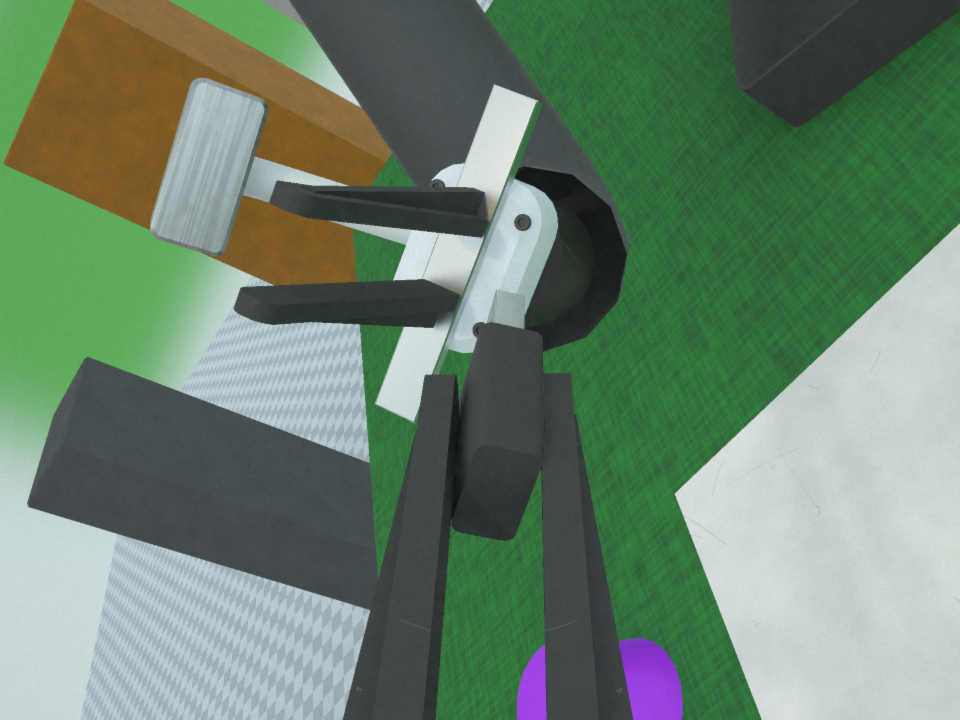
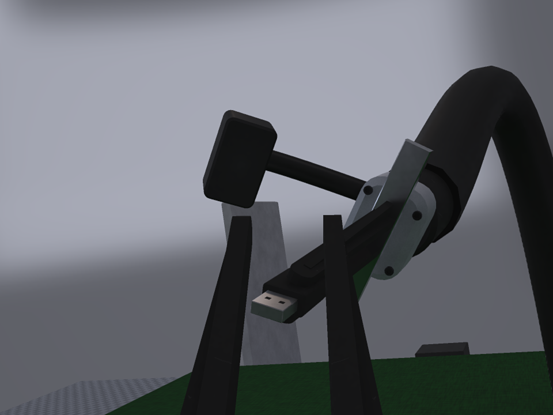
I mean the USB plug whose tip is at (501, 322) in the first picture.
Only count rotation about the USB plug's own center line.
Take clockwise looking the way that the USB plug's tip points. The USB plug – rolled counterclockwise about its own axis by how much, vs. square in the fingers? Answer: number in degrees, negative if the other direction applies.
-16
